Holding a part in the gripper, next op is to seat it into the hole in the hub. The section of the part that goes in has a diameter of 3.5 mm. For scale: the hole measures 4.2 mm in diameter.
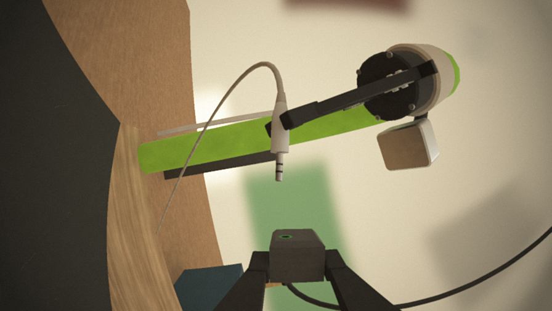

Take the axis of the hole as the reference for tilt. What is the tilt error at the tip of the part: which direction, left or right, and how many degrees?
Left, 2°

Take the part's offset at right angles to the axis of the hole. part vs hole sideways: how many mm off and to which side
3.1 mm, left

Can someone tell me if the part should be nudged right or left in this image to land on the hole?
It should be nudged right.

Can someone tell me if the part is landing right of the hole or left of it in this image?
It's landing left of it.
